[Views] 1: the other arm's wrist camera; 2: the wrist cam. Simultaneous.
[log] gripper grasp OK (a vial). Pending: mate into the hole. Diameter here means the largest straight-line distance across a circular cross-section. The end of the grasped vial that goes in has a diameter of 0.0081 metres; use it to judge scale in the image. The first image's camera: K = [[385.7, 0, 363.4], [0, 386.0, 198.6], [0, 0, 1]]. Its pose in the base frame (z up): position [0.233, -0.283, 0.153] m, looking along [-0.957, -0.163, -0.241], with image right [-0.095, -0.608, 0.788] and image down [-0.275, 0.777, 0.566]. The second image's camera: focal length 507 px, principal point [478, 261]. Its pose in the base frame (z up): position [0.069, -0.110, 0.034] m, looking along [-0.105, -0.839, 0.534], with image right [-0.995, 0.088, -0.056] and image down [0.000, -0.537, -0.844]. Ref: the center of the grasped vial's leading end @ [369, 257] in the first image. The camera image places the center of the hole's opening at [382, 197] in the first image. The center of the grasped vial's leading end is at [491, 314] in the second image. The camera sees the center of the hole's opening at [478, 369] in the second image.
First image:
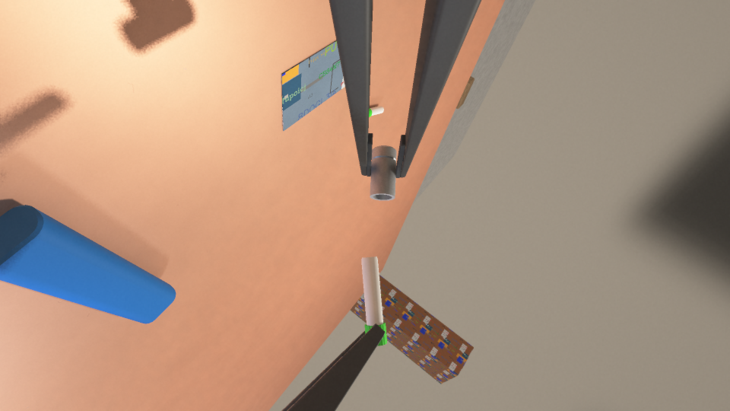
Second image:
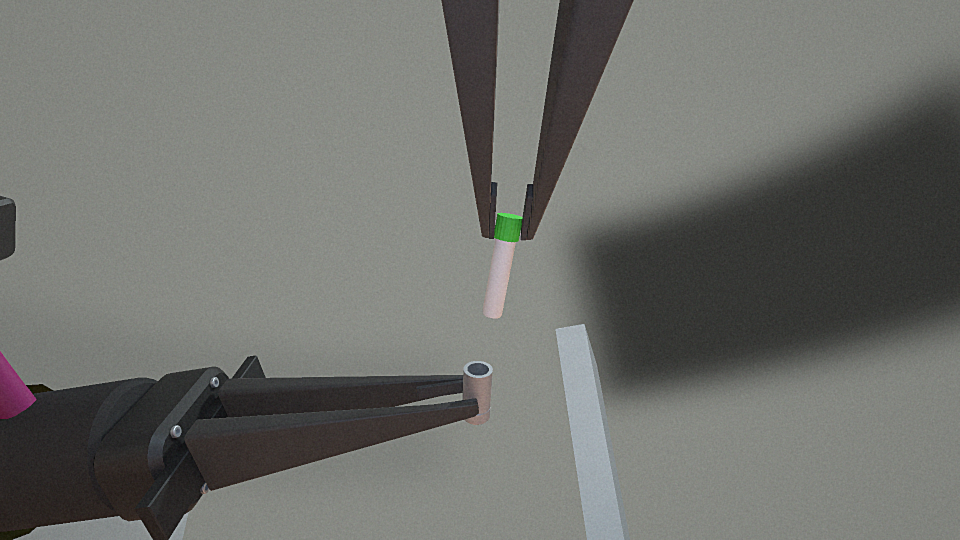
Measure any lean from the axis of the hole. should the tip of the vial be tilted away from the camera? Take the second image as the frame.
yes
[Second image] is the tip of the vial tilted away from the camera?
no
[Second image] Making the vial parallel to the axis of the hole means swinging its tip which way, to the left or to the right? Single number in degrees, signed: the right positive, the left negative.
7
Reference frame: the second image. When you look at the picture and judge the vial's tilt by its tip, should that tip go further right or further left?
The tip should go further right.
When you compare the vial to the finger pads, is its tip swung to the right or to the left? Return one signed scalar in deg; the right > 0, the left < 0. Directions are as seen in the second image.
-7
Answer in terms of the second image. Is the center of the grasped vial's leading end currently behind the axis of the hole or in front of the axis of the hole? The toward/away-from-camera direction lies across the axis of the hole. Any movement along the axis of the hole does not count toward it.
in front
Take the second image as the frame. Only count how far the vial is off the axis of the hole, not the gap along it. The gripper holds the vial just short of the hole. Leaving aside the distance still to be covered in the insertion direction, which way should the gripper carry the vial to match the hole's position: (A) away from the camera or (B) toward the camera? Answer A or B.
A
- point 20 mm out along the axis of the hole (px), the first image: [380, 236]
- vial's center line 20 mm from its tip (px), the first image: [372, 298]
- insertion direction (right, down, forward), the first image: [0.05, -0.96, 0.27]
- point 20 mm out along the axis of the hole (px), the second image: [480, 329]
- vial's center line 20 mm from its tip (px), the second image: [500, 268]
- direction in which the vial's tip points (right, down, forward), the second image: [-0.17, 0.95, 0.25]
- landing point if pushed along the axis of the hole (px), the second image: [488, 376]
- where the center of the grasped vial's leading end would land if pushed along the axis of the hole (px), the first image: [372, 199]
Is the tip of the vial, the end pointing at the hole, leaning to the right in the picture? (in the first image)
No
